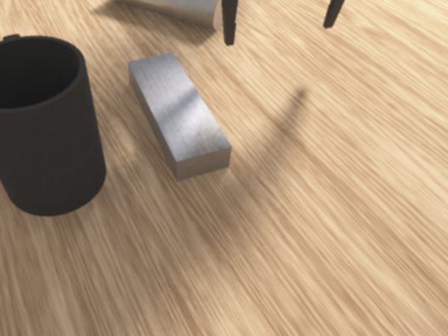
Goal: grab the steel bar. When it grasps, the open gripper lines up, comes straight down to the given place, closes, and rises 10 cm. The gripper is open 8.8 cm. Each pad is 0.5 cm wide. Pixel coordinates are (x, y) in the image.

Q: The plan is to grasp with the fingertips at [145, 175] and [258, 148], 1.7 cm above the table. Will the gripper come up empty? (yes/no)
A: yes
